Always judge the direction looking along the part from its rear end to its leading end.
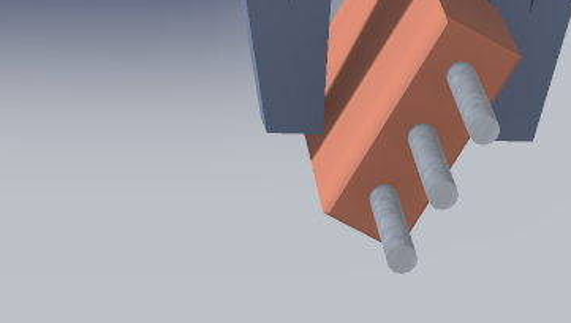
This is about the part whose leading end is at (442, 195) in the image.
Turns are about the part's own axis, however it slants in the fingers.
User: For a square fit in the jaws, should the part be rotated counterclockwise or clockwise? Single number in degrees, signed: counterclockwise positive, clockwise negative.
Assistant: -26.6
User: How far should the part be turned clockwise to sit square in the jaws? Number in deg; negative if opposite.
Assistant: 26.6
